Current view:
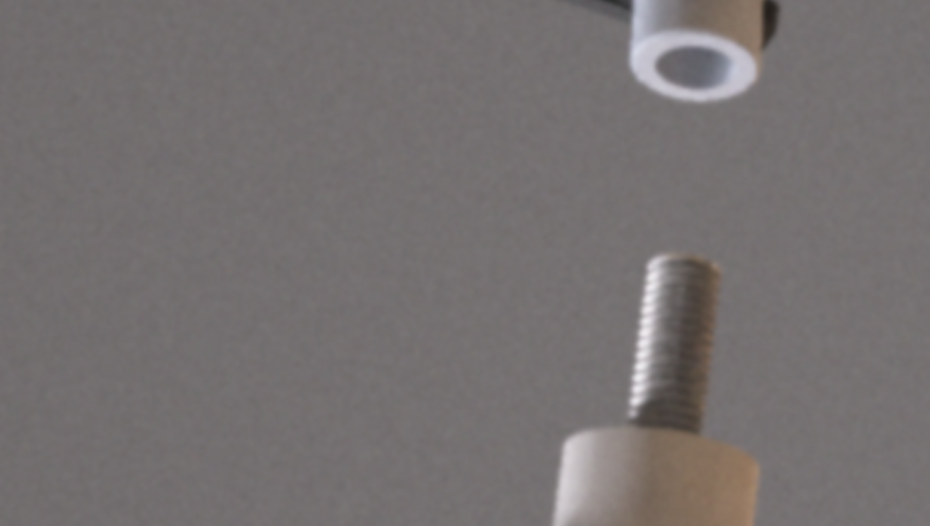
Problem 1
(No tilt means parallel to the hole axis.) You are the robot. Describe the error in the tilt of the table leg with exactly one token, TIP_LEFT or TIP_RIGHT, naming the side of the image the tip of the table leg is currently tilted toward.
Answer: TIP_RIGHT

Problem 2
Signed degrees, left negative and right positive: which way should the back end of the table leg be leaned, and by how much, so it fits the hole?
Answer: +4°

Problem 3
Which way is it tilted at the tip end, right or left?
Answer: right

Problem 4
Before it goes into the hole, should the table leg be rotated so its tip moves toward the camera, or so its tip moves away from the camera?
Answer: It should be rotated so its tip moves away from the camera.
